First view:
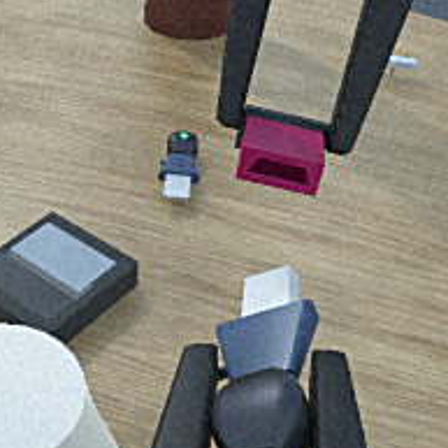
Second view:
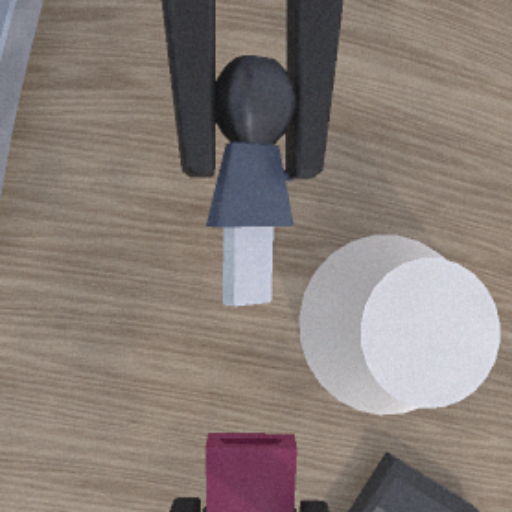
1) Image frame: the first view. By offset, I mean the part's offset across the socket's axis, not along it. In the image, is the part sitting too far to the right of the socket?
No
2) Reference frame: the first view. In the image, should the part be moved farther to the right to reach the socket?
Yes
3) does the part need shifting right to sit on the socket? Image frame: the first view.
yes
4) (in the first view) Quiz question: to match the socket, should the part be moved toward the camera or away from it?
Toward it
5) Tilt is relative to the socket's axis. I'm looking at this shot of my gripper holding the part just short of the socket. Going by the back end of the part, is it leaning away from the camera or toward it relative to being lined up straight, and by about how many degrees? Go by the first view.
Toward the camera, 2°
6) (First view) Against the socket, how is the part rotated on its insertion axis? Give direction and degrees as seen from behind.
Anticlockwise 34°
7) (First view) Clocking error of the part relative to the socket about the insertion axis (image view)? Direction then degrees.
CCW 34 deg
